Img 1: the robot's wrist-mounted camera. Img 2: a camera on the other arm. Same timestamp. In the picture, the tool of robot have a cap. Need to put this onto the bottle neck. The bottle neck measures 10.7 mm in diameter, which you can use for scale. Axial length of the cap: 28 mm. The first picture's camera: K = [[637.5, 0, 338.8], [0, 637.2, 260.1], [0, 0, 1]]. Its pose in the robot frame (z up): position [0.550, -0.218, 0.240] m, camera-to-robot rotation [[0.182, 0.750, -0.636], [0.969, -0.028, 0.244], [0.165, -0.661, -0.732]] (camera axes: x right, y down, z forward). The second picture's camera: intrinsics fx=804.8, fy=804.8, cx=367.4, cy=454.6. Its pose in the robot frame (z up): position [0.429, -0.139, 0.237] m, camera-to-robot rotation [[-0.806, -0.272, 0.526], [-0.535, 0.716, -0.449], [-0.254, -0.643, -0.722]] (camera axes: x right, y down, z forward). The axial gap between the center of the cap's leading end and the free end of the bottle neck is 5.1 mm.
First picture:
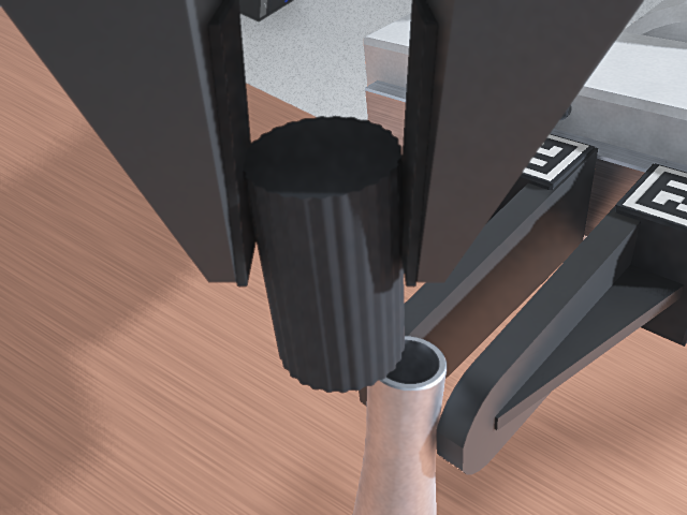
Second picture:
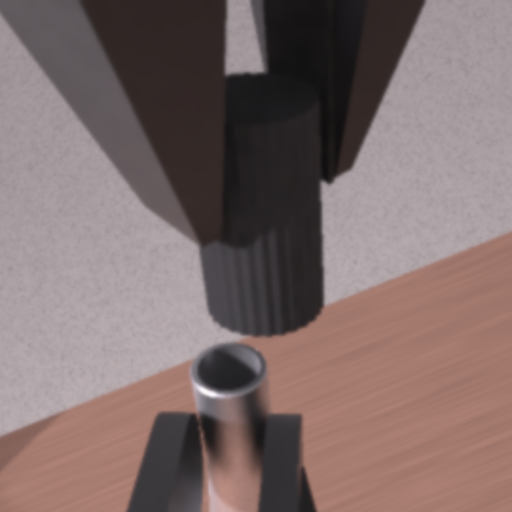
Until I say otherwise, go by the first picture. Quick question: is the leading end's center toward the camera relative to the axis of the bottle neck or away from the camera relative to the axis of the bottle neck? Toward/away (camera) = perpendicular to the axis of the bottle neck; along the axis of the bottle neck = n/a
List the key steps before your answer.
The first picture: leading end at (341, 342), bottle neck at (407, 361)
The second picture: leading end at (266, 302), bottle neck at (228, 367)
Let g be the gap along the axis, d the offset away from the first picture's camera, and s the offset to the right in the first picture
s ≈ -8.9 mm
In the first picture it looks 1.5 mm out along the axis: 0.73 g + 0.68 d + 0.05 s = 1.5
In the second picture it looks 8.3 mm out along the axis: 0.71 g - 0.62 d - 0.33 s = 8.3
Solving: g = 5.2 mm, d = -2.7 mm
So: toward

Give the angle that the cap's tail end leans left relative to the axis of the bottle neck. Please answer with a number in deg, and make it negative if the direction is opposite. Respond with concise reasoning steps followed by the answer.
Leading end at (341, 342)
20 mm back along its center line: (328, 217)
If it were straight, that would be at (341, 208)
The difference has a component of 12.1 px left
At about 9.01 px/mm, that's 12.1 / 9.01 = 1.3 mm
Its tail end leans asin(1.3 / 20) = 4° that way, so its leading end points right
So: 4

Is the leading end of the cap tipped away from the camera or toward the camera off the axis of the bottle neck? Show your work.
If it were straight, the cap would be seen about 48° from end-on
It's seen about 43° from end-on
Its tail end leans 48 - 43 = 5° toward the camera, so its leading end points away from the camera
So: away
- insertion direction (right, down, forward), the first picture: [0.00, 0.83, 0.56]
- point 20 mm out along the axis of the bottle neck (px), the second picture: (210, 248)
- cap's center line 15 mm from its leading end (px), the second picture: (257, 202)
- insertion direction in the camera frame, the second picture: [-0.03, 0.63, 0.78]
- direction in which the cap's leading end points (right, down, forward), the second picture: [-0.01, 0.72, 0.70]
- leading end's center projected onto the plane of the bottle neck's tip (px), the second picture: (268, 330)
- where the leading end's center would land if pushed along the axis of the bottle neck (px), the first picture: (341, 371)
